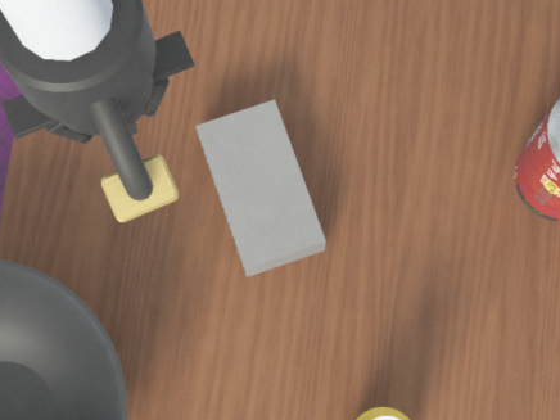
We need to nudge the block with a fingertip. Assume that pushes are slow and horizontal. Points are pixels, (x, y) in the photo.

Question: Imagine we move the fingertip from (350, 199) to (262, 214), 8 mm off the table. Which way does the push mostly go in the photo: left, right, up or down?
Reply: left

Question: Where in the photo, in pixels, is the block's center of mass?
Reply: (260, 188)

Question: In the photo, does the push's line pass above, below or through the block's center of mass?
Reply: Below it

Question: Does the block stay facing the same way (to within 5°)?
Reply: No.
